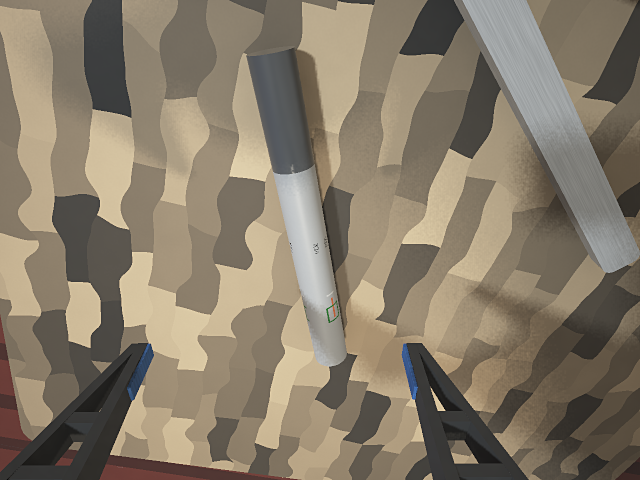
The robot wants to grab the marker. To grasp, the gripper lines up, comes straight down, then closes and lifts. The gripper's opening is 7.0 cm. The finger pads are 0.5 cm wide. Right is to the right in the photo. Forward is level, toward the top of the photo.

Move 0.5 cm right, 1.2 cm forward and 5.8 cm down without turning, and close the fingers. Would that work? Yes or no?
No

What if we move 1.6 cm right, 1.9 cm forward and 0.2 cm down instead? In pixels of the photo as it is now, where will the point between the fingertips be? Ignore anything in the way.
(335, 290)
